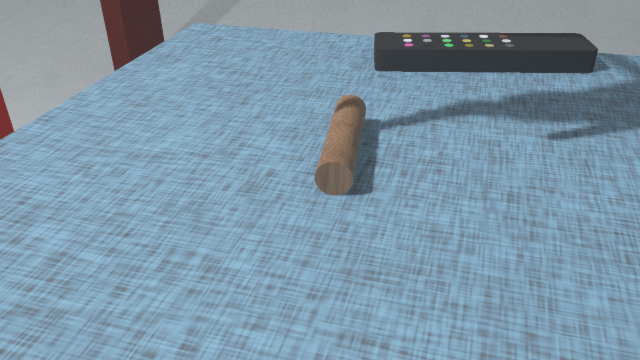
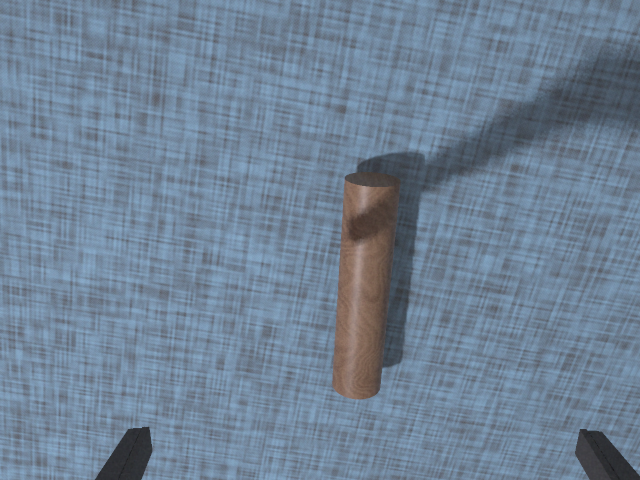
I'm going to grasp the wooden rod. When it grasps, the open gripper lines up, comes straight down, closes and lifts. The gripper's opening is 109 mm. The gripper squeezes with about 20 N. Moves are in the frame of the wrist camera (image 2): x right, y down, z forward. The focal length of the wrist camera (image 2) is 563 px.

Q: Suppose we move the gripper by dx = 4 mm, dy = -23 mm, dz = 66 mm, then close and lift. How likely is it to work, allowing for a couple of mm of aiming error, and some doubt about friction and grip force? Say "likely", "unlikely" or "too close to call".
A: unlikely
